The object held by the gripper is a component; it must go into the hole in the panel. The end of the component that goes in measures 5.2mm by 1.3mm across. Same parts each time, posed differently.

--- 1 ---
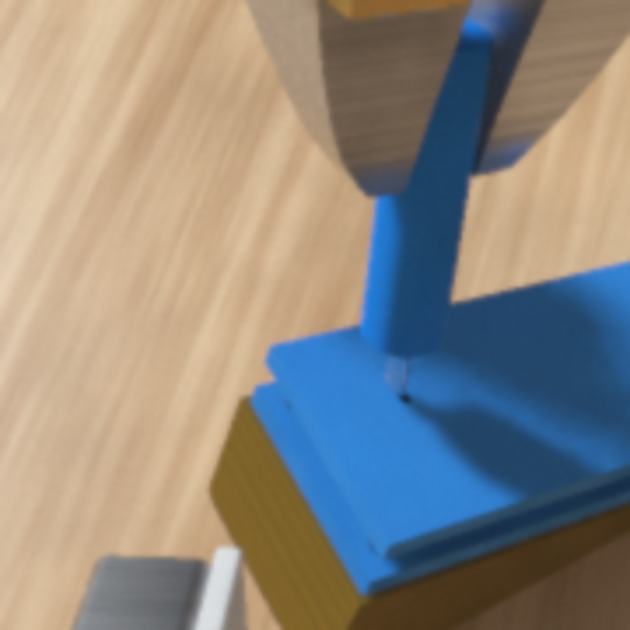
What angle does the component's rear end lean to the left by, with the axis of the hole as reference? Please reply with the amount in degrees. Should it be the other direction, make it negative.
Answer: 14
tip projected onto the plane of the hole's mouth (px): (392, 392)

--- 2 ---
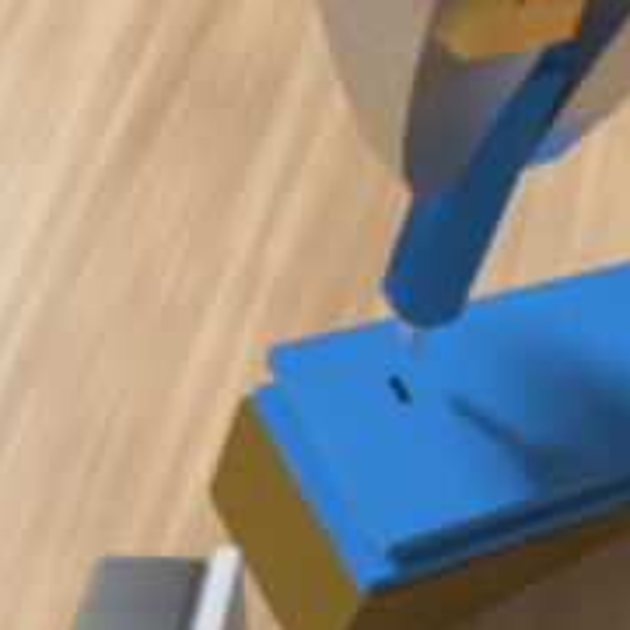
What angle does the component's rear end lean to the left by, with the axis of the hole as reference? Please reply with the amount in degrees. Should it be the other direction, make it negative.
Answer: 2
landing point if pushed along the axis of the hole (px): (393, 364)
